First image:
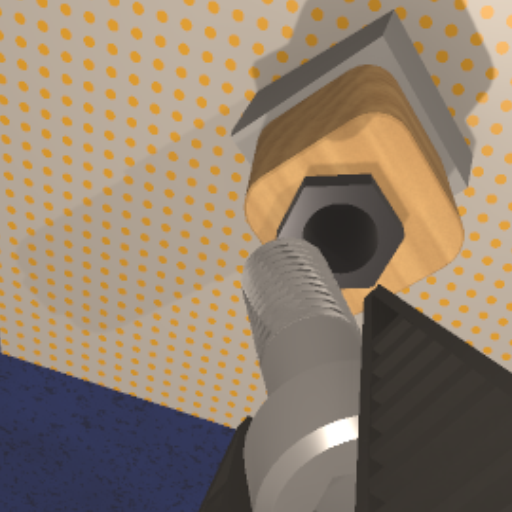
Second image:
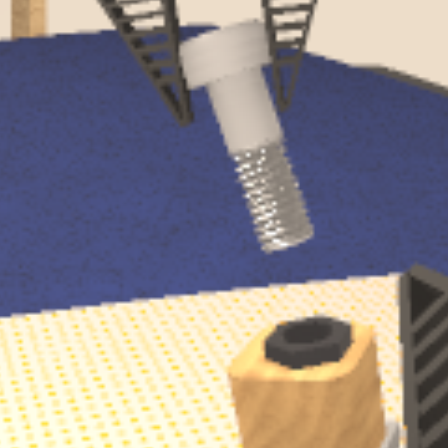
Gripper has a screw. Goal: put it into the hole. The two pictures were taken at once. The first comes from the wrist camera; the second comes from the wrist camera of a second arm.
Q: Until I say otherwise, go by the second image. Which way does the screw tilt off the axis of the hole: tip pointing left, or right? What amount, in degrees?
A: 9 deg right

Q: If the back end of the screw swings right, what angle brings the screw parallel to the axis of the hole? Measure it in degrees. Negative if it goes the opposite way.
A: 9

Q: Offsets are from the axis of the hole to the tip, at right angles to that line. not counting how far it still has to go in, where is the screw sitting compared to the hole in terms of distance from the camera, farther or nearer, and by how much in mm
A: nearer, 16.8 mm

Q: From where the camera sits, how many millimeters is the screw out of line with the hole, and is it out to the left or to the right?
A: 1.9 mm, to the left

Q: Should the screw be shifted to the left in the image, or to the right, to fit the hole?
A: It should be shifted to the right.

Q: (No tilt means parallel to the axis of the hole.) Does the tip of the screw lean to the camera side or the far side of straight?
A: It leans to the camera side, by 7°.

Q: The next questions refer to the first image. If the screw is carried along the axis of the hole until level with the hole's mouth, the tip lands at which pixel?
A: (292, 200)

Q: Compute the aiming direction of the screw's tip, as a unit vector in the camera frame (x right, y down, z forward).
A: [-0.19, -0.53, 0.83]

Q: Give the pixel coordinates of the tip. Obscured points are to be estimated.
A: (285, 278)

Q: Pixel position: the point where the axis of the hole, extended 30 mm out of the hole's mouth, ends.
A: (341, 294)

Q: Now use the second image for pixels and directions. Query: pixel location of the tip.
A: (288, 242)

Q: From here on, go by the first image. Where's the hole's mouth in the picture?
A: (340, 239)

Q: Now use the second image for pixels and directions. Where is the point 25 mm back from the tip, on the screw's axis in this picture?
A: (266, 175)

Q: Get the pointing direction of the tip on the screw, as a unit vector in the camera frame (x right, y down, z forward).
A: [0.30, 0.88, 0.36]

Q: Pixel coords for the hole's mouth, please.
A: (307, 332)

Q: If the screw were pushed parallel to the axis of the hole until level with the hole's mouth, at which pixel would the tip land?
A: (305, 351)

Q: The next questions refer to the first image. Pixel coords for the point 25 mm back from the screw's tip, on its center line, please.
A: (304, 332)

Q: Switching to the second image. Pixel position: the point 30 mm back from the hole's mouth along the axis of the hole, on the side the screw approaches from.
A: (296, 259)

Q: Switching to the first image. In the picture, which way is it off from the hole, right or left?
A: left

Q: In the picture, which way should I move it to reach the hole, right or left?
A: right
